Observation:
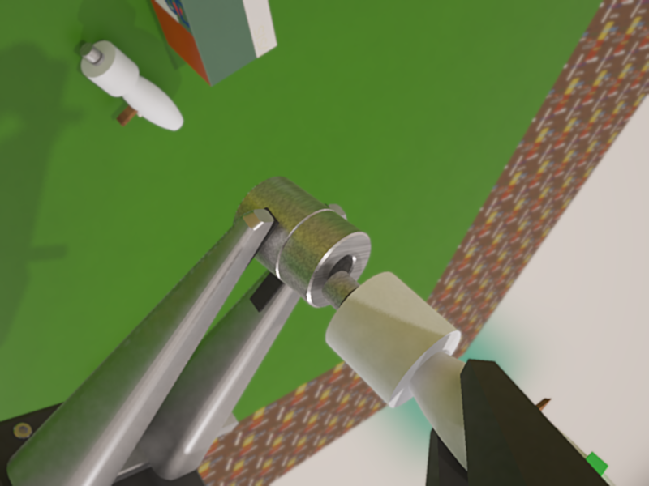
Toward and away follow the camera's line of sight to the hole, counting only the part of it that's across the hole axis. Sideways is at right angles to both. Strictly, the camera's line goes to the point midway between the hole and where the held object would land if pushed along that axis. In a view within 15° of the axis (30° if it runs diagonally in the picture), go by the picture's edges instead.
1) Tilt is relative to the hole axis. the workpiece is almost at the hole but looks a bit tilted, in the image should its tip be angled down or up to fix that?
its tip should be angled down.
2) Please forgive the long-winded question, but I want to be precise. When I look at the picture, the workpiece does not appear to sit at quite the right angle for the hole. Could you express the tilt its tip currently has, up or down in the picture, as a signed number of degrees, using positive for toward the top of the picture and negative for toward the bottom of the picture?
+4°
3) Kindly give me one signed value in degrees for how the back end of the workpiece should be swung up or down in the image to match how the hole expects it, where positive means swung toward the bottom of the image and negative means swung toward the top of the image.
-4°
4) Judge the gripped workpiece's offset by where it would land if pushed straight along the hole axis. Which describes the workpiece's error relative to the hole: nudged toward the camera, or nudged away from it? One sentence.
It's nudged toward the camera.
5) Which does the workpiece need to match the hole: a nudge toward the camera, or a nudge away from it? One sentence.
It needs a nudge away from the camera.
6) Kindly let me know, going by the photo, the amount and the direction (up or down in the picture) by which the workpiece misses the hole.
Down, 3 mm
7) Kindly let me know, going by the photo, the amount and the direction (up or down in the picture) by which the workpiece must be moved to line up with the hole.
Up, 3 mm
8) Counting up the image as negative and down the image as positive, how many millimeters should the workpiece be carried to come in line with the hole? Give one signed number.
-3 mm
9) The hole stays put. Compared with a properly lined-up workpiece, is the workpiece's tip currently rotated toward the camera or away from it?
The tip is rotated 2° toward the camera.
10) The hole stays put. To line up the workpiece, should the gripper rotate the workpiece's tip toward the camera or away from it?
Rotate the tip 2° away from the camera.
